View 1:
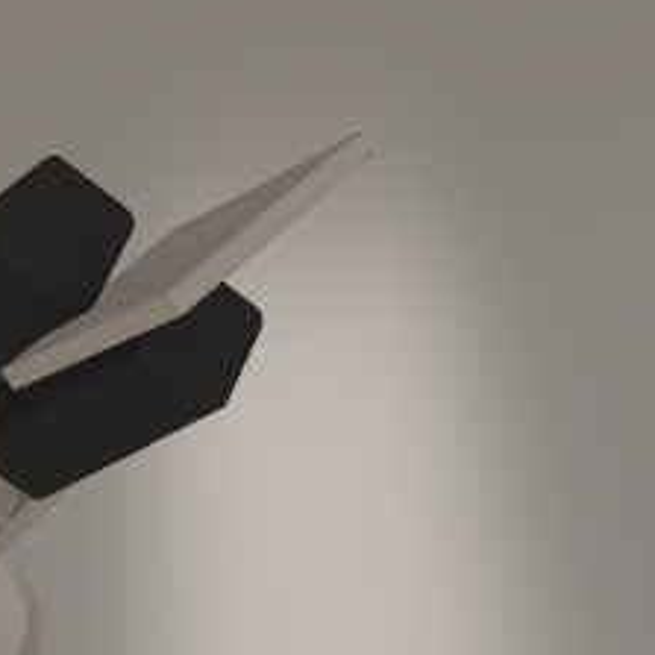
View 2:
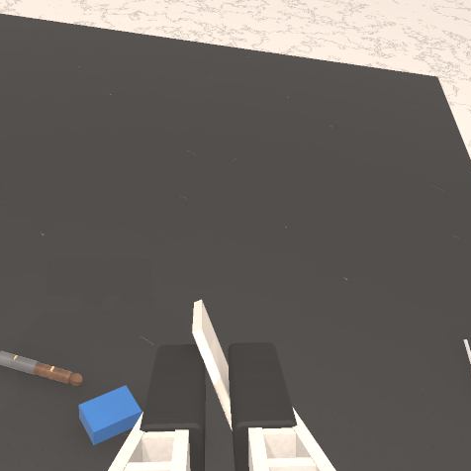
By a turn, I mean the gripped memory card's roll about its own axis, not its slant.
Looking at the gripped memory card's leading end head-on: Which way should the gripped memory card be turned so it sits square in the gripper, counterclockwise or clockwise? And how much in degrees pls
19.7° counterclockwise

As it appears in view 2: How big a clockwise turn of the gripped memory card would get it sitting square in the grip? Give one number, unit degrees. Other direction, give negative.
19.7

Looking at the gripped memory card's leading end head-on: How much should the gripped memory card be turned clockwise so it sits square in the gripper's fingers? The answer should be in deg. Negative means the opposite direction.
-19.7

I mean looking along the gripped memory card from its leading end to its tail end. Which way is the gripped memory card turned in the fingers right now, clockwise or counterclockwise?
Clockwise
